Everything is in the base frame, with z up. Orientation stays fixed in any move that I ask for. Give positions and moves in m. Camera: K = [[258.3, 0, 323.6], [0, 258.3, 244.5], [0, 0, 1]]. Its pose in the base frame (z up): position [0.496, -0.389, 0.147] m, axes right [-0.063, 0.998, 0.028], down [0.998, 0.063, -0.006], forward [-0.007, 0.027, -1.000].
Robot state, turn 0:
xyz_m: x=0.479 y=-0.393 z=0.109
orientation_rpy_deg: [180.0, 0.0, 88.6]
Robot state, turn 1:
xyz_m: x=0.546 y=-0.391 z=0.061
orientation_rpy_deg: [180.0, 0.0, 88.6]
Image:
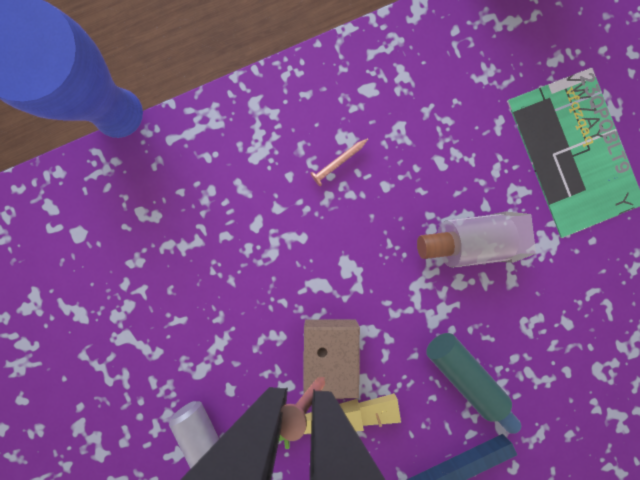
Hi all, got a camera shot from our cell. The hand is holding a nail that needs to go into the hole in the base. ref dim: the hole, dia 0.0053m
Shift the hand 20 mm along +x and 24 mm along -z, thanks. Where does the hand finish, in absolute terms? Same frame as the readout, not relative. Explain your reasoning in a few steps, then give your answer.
Now at x=0.546 y=-0.391 z=0.061
Move by x=0.020 y=0.000 z=-0.024
x: 0.546 + 0.020 = 0.566
y: -0.391 + 0.000 = -0.391
z: 0.061 - 0.024 = 0.037
So: x=0.566 y=-0.391 z=0.037
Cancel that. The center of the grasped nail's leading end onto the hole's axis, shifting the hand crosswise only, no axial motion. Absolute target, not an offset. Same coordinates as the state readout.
x=0.546 y=-0.391 z=0.061
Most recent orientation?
[180.0, 0.0, 88.6]
